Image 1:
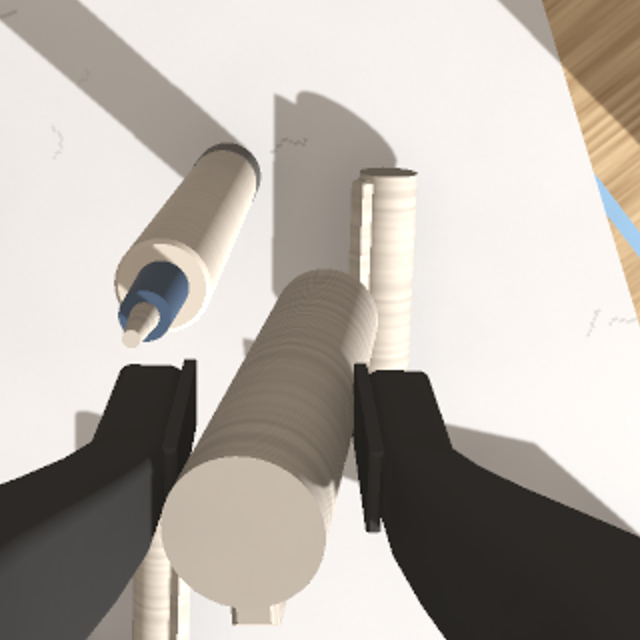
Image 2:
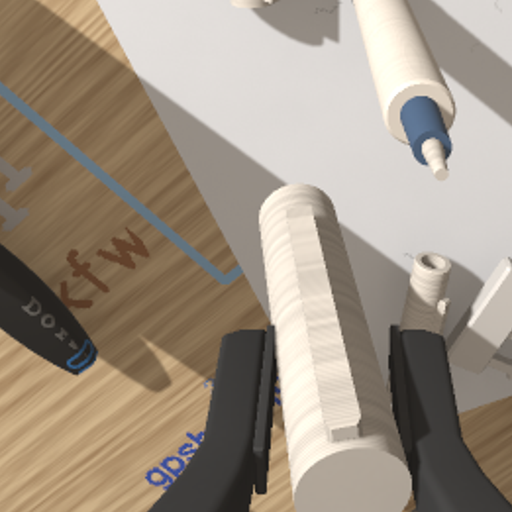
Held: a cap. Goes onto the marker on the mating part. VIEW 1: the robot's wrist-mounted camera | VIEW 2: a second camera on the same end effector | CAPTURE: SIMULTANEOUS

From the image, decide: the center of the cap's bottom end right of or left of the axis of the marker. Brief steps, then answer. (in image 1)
Leading end at (326, 318), marker at (131, 339)
Gap along the axis ≈ 3.7 mm
Pushed straight on, it lands at (327, 309)
Its miss has a component of 175.3 px right
Scale that way ≈ 8.83 px/mm
Offset = 175.3 / 8.83 = 19.9 mm
=> Right
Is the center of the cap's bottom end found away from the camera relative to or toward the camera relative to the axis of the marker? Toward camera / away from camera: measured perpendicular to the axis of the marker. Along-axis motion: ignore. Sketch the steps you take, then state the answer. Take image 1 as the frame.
Image 1: leading end at (326, 318), marker at (131, 339)
Image 2: leading end at (297, 216), marker at (441, 174)
Let g be the gap along the axis, d the offset away from image 1's camera, and s the offset to the right in image 1
s ≈ 19.9 mm
In image 1 it looks -12.6 mm out along the axis: 0.35 g + 0.92 d - 0.19 s = -12.6
In image 2 it looks -1.2 mm out along the axis: 0.49 g - 0.69 d - 0.53 s = -1.2
Solving: g = 3.6 mm, d = -11.0 mm
=> Toward
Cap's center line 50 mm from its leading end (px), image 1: (248, 518)
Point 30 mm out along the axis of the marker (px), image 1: (71, 440)
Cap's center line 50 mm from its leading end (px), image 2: (349, 474)
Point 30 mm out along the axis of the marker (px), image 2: (483, 290)
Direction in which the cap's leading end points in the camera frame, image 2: [-0.14, -0.41, 0.90]
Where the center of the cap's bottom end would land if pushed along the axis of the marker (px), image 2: (296, 204)
